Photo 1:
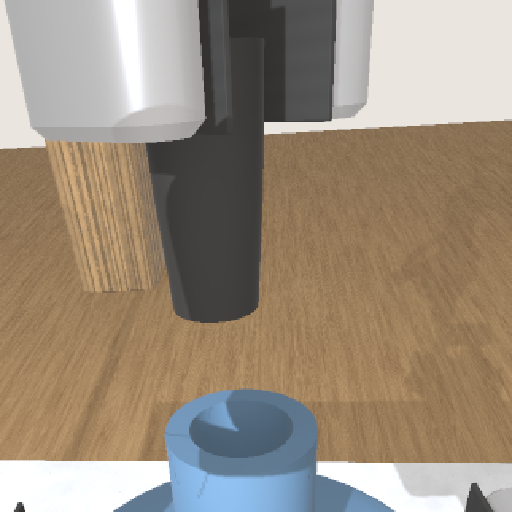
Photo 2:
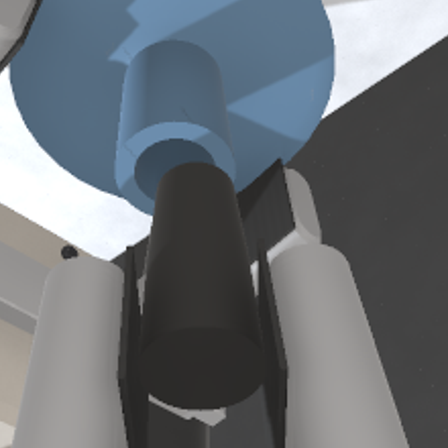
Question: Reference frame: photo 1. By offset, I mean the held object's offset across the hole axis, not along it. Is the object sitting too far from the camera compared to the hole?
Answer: Yes

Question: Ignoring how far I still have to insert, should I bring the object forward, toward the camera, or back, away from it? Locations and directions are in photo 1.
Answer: I should bring it forward.

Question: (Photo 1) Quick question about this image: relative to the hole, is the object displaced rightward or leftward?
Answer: It's displaced leftward.
